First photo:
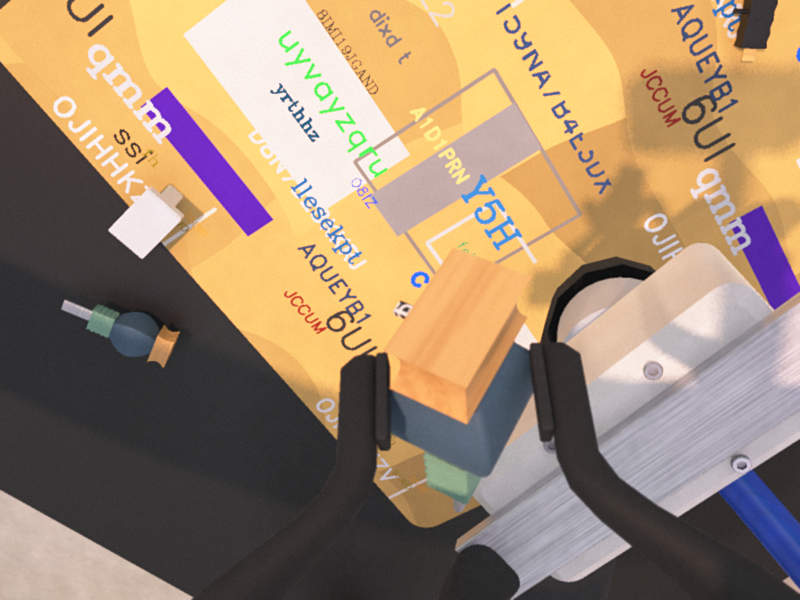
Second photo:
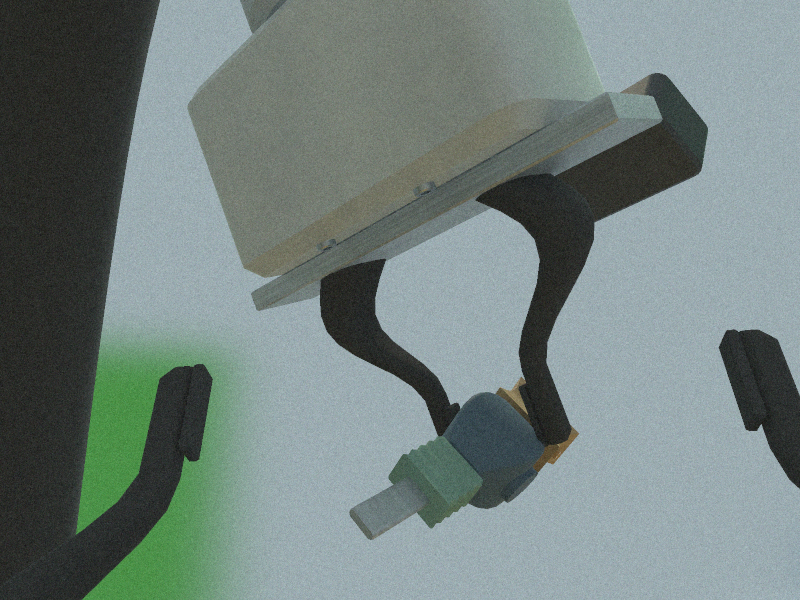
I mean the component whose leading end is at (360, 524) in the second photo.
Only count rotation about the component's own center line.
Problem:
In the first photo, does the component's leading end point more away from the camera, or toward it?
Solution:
away
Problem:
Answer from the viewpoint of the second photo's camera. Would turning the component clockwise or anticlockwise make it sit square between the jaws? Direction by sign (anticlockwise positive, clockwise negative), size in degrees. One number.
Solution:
-30
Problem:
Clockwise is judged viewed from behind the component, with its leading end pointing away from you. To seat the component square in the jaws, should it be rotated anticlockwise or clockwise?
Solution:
anticlockwise
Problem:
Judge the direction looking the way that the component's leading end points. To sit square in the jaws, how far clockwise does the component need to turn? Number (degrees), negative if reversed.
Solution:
-30
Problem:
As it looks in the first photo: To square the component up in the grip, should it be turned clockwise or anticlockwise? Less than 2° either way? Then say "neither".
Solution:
anticlockwise
